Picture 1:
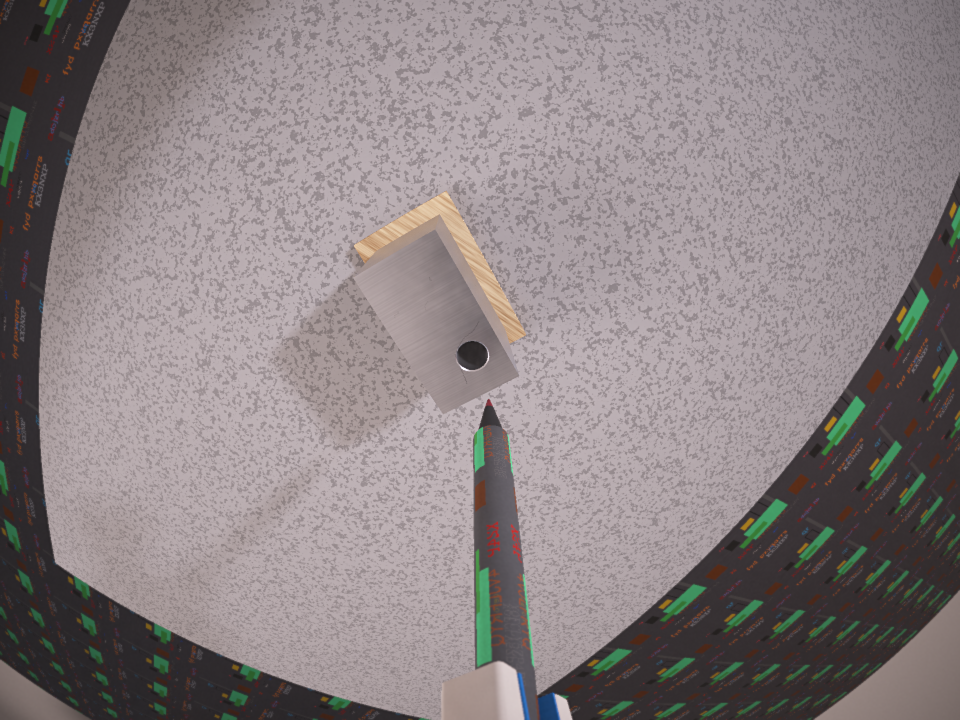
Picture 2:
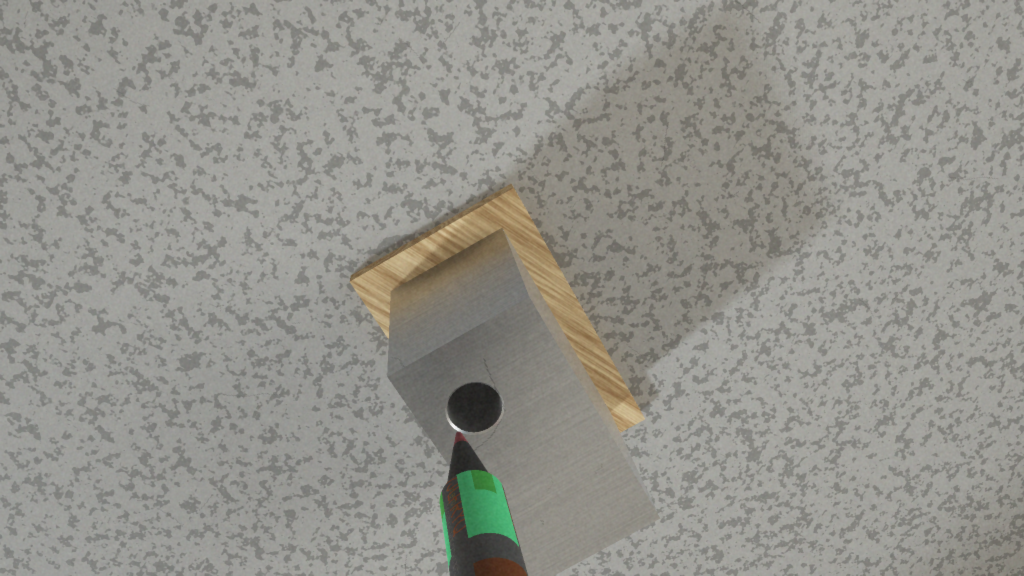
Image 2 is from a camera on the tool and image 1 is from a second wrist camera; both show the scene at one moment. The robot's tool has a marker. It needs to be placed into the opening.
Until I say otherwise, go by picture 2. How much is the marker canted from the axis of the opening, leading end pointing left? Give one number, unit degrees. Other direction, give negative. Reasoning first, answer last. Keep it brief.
Leading end at x=458, y=433
30 mm back along its center line: x=475, y=512
If it were straight, that would be at x=468, y=518
The difference has a component of 7.2 px right
At about 5.75 px/mm, that's 7.2 / 5.75 = 1.3 mm
Its tail end leans asin(1.3 / 30) = 2° that way, so its leading end points left
So: +2
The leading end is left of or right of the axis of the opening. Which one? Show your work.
Leading end at x=458, y=433, opening at x=474, y=408
Gap along the axis ≈ 24.9 mm
Pushed straight in, it lands at x=452, y=381
Its miss has a component of 18.4 px left
Scale that way ≈ 4.26 px/mm
Offset = 18.4 / 4.26 = 4.3 mm
So: Left
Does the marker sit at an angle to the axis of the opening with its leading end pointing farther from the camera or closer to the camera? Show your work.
If it were straight, the marker would be seen about 29° from end-on
It's seen about 28° from end-on
Its tail end leans 29 - 28 = 1° closer to the camera, so its leading end points farther from the camera
So: Farther
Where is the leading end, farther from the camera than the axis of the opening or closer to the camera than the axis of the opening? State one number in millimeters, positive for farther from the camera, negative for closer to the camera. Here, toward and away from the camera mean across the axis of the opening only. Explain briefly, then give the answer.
Picture 2: leading end at x=458, y=433, opening at x=474, y=408
Picture 1: leading end at x=488, y=400, opening at x=472, y=356
Let g be the gap along the axis, d the offset away from picture 2's camera, and s the offset to the right in picture 2
s ≈ -4.3 mm
In picture 2 it looks 4.5 mm out along the axis: 0.47 g + 0.88 d + 0.02 s = 4.5
In picture 1 it looks 17.1 mm out along the axis: 0.4 g - 0.92 d + 0.01 s = 17.1
Solving: g = 24.6 mm, d = -7.9 mm
So: -7.9
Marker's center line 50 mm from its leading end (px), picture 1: x=494, y=489
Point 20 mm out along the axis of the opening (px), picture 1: x=474, y=377
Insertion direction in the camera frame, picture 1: [-0.05, -0.40, 0.91]
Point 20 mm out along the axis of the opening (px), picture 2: x=482, y=451
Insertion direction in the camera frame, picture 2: [-0.12, -0.34, 0.93]
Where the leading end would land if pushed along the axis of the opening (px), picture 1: x=484, y=372
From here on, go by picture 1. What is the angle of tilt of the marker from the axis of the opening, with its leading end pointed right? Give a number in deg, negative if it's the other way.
+2
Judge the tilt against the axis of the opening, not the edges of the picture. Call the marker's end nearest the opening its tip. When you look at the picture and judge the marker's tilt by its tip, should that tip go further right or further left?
The tip should go further left.
